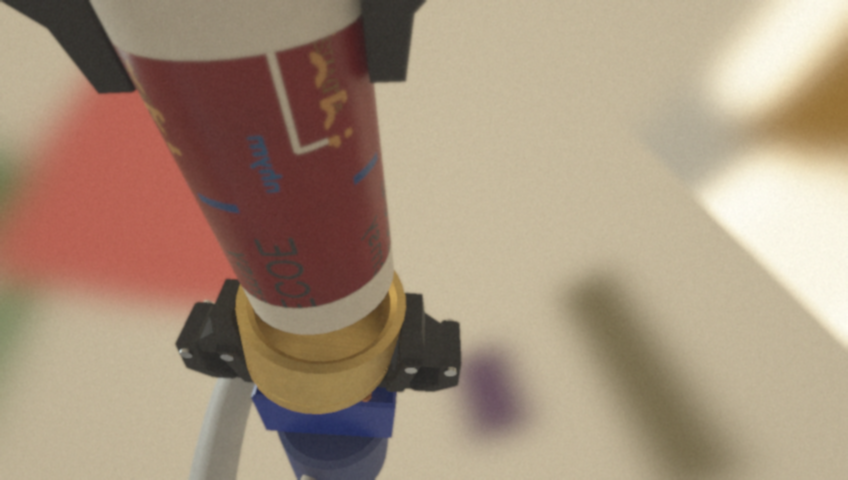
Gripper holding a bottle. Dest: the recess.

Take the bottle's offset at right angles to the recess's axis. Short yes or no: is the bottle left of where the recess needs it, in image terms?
Yes
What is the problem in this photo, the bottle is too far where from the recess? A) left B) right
A
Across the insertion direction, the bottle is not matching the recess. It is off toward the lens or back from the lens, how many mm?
Toward the lens, 4.4 mm.
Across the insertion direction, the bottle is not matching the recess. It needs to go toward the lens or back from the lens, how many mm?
Back from the lens, 4.4 mm.
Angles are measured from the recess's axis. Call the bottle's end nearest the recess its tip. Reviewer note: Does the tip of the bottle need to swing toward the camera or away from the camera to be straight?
The tip needs to swing 2° away from the camera.
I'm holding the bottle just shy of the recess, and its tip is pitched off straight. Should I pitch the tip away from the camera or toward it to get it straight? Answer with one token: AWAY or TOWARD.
AWAY
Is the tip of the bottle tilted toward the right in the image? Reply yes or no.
yes
